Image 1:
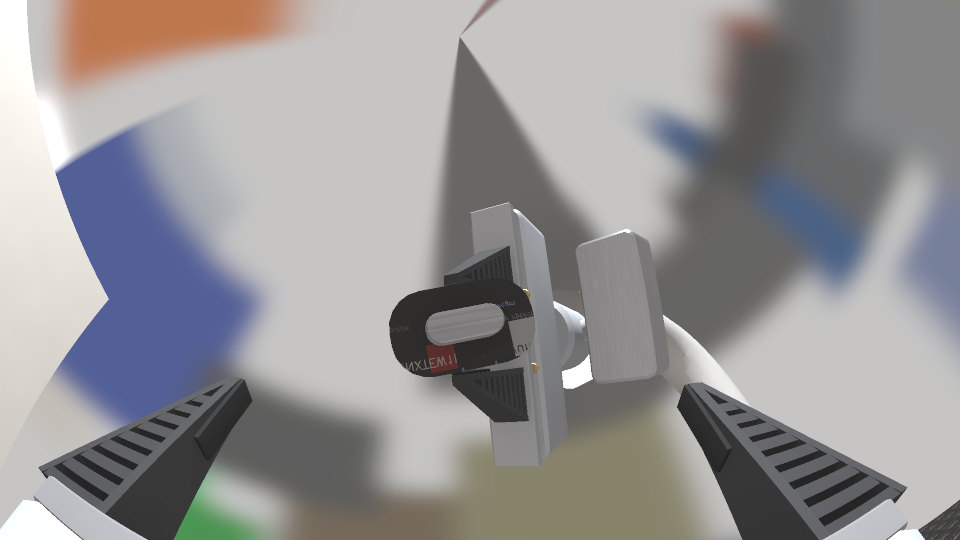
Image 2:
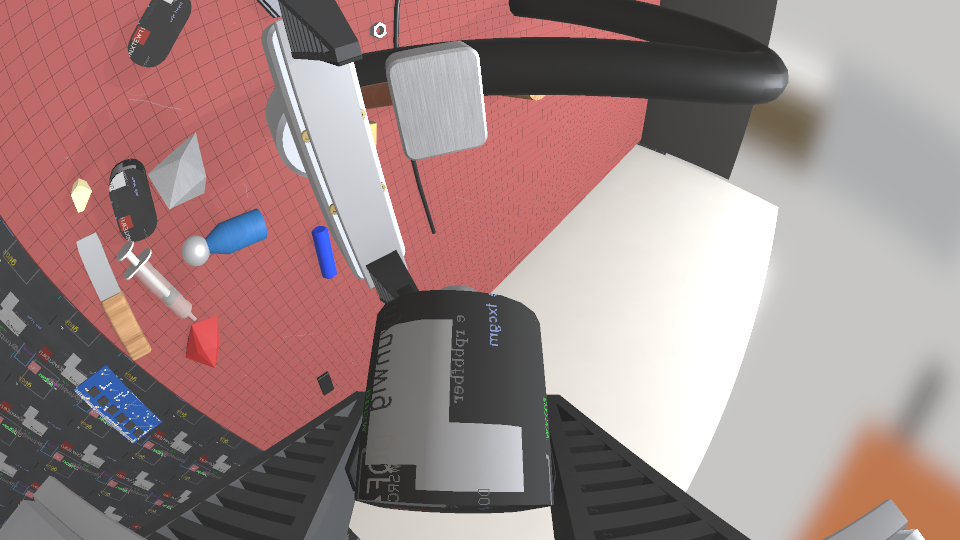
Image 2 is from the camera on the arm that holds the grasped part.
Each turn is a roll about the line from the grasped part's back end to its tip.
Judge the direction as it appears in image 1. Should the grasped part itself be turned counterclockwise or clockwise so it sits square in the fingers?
Clockwise

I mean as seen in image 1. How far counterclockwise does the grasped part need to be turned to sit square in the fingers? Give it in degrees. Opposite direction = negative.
-7
